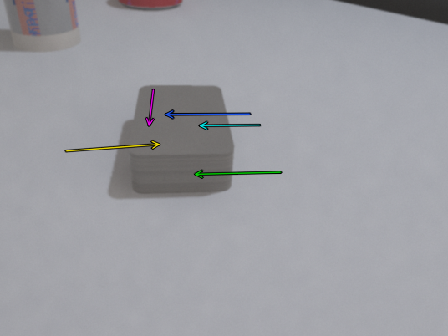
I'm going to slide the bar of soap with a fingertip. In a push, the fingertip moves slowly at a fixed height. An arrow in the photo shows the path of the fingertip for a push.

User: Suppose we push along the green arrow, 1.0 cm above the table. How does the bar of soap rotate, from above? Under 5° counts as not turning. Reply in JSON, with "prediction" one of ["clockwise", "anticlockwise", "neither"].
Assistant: {"prediction": "clockwise"}

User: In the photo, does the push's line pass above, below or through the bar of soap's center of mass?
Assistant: Below it

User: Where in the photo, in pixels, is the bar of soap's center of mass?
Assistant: [181, 132]

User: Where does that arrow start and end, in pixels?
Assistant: From [280, 172] to [195, 174]
